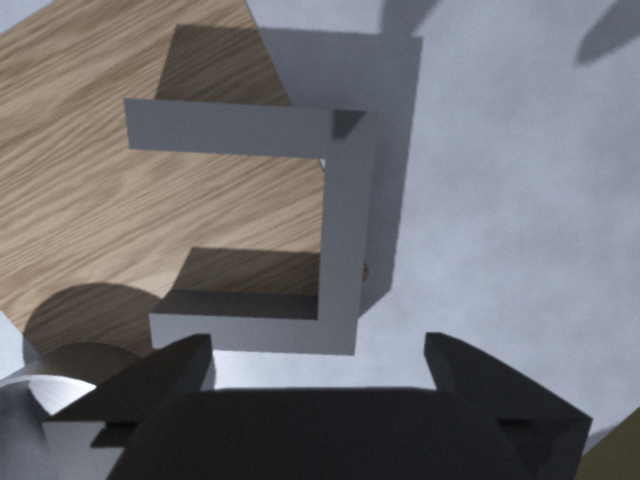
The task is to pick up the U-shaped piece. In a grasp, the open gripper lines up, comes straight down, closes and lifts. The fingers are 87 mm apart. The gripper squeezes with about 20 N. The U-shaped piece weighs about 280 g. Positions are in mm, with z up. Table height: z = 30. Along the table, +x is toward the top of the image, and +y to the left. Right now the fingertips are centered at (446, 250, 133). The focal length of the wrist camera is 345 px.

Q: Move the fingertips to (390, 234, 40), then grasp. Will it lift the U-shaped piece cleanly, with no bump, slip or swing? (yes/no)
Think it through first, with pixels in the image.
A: Open fingertips: (278, 332) and (399, 332)
Their height above the table: 10 mm
Way in: a finger hits the U-shaped piece at (270, 352).
Answer: no

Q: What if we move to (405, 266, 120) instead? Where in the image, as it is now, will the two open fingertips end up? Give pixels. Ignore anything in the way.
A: (194, 399) and (374, 398)

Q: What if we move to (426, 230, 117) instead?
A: (268, 359) and (451, 358)

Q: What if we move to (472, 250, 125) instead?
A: (211, 276) and (424, 275)
